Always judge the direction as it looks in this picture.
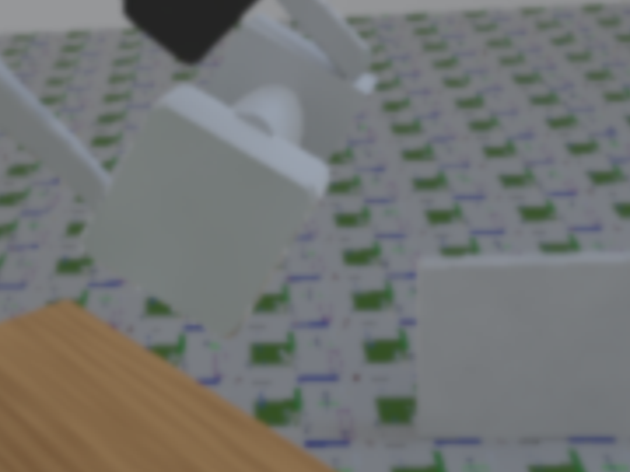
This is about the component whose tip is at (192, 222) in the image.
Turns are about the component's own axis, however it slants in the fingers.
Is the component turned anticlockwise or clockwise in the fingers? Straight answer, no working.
anticlockwise
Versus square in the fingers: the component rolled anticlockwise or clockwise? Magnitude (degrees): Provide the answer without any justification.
anticlockwise, 15°
